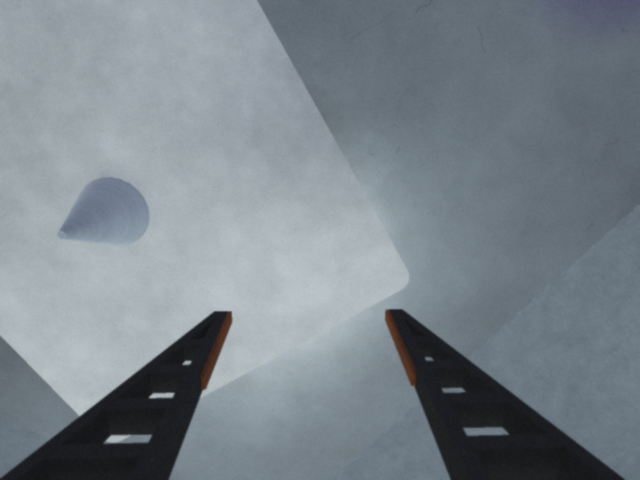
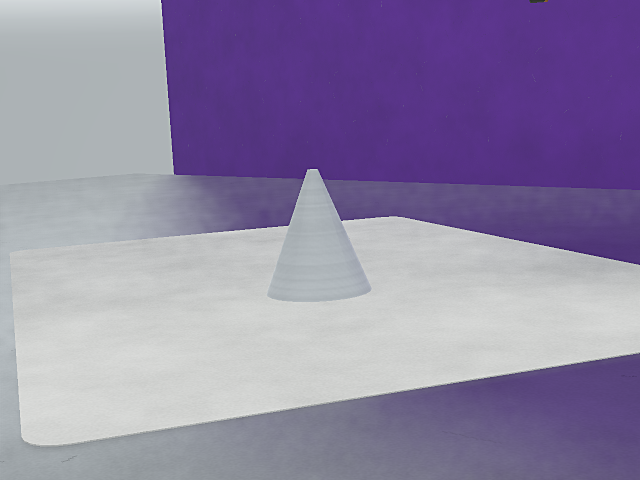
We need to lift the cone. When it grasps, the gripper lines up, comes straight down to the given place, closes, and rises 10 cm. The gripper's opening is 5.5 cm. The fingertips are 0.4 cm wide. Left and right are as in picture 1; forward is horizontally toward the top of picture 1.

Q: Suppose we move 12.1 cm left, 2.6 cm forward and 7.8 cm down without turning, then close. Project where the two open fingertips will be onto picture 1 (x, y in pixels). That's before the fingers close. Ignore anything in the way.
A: (28, 204) and (133, 204)

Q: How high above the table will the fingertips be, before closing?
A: 3.0 cm

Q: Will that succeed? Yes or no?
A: No
